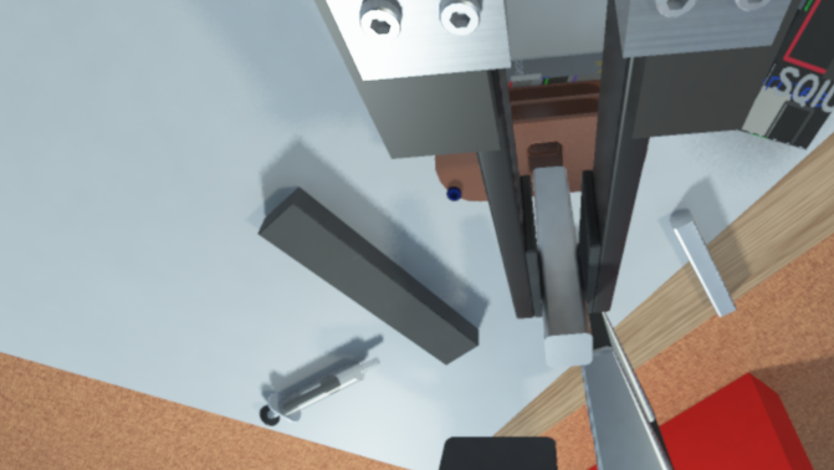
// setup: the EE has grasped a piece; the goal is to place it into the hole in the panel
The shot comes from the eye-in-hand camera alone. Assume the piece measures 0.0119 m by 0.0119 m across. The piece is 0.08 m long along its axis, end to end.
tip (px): (550, 182)
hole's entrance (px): (545, 159)
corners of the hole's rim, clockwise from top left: (527, 144), (562, 141), (563, 173), (530, 176)
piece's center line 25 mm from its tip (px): (554, 224)
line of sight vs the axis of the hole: 28.4°
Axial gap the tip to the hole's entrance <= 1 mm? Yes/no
no
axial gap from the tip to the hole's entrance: 28.4 mm
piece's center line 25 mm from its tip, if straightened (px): (557, 224)
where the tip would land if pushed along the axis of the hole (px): (543, 143)
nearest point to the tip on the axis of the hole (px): (552, 198)
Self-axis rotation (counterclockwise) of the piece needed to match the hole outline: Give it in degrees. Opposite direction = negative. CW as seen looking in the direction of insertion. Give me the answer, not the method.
0.0
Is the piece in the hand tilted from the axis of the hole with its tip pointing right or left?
right
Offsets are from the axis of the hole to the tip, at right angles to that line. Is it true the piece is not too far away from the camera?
Yes
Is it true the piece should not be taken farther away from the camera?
No
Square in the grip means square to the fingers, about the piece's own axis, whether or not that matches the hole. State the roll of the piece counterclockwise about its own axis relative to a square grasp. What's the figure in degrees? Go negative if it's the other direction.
0.0
